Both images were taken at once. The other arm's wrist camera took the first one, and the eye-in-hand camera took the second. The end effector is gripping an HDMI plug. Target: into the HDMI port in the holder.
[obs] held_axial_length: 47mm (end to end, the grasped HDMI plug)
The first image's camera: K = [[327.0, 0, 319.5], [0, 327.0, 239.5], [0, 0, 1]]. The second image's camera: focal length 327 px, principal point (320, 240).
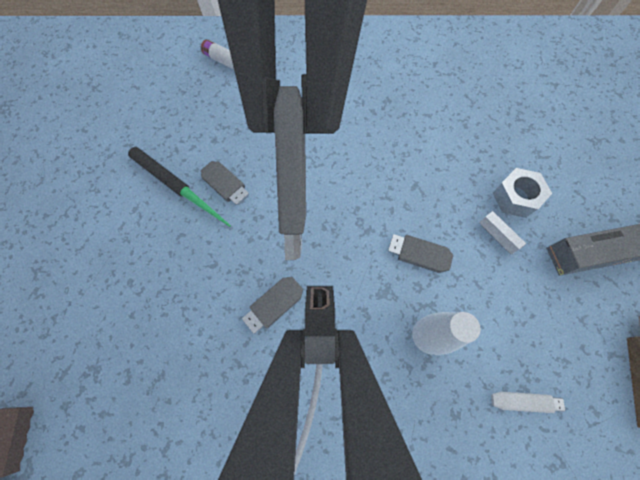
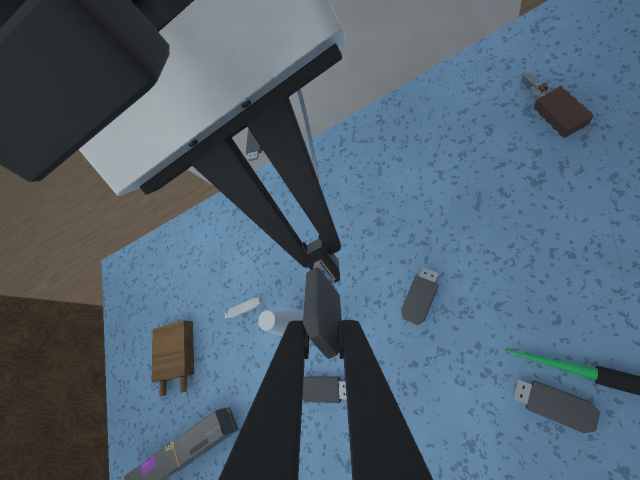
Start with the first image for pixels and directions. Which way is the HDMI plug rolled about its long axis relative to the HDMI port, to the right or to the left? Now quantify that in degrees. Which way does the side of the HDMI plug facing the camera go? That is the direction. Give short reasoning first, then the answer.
Across its tip, its midline runs from (287, 252) to (301, 252)
Matched to the HDMI port, that would run from (287, 252) to (301, 252)
So it's rolled about 0°
Answer: 0°
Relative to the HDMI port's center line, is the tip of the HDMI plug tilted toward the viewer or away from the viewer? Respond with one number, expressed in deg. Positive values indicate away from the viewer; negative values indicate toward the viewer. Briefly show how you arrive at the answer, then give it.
If it were straight, the HDMI plug would be seen about 69° from end-on
It's seen about 69° from end-on
Its tail end leans 69 - 69 = 0°
Answer: 0
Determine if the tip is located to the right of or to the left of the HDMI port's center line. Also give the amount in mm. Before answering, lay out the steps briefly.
Tip at (294, 252), HDMI port at (320, 297)
Gap along the axis ≈ 23.8 mm
Pushed straight in, it lands at (296, 317)
Its miss has a component of 24.0 px to the left
Scale that way ≈ 2.78 px/mm
Offset = 24.0 / 2.78 = 8.6 mm
Answer: Left, 8.6 mm
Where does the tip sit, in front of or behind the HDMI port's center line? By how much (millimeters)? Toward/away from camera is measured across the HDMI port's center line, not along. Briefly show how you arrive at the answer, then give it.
The first image: tip at (294, 252), HDMI port at (320, 297)
The second image: tip at (323, 273), HDMI port at (323, 272)
Let g be the gap along the axis, d the offset away from the first image's camera, and s the offset to the right in the first image
s ≈ -8.6 mm
In the first image it looks 14.2 mm out along the axis: 0.87 g + 0.49 d + 0.02 s = 14.2
In the second image it looks -0.1 mm across the axis (right is positive): 0.56 d - 0.83 s = -0.1
Solving: g = 23.8 mm, d = -12.9 mm
Answer: In front, 12.9 mm
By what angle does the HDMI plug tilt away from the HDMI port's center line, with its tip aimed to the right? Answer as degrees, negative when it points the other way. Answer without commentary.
0
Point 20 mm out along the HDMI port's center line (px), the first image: (320, 248)
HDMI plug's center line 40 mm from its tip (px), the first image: (291, 117)
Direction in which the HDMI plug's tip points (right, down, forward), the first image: [0.00, 0.94, 0.33]
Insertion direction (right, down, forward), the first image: [0.00, 0.94, 0.33]
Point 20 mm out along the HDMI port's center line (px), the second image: (323, 293)
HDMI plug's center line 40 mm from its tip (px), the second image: (323, 332)
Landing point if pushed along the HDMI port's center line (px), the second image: (322, 249)
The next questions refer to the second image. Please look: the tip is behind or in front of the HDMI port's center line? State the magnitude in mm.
In front, 15.6 mm
